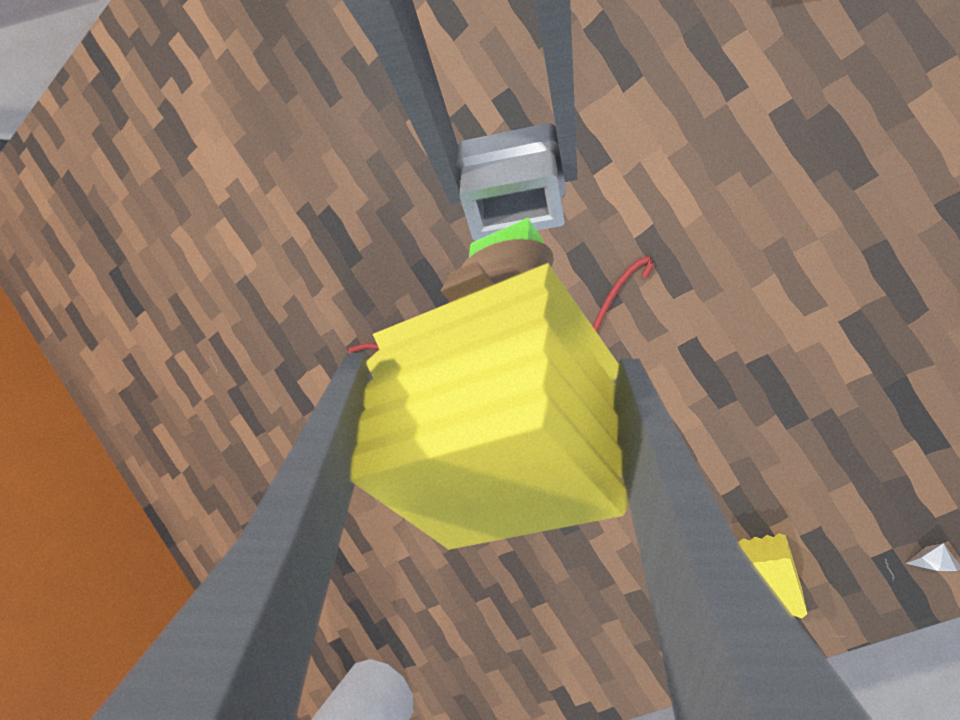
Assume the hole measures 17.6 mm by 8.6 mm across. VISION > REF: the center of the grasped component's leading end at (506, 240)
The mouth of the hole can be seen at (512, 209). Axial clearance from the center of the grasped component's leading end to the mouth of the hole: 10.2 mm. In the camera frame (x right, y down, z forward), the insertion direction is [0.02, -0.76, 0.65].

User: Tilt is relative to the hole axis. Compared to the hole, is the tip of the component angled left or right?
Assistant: Right.
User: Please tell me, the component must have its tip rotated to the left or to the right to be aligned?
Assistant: To the left.
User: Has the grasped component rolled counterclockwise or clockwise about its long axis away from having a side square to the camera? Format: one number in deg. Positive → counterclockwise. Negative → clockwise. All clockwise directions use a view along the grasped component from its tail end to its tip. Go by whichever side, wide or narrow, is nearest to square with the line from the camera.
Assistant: +34
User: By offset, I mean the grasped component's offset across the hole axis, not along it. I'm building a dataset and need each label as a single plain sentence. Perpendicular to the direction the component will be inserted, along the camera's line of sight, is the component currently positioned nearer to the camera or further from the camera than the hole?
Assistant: It is positioned further from the camera.
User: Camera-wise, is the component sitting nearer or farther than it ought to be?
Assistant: farther
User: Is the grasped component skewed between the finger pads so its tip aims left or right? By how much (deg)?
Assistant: right, 3 deg
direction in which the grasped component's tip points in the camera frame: [0.08, -0.76, 0.64]
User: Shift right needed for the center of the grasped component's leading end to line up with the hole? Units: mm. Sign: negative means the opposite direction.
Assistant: +1.7
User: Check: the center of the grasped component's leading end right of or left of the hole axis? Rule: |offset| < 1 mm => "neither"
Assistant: left
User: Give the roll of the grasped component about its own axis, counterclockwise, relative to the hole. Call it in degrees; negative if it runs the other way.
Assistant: +19
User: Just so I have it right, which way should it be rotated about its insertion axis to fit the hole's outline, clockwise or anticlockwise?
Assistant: Clockwise
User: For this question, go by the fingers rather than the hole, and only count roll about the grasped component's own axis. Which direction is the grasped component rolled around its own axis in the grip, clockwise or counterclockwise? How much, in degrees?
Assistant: counterclockwise, 32 deg
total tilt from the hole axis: 3 deg
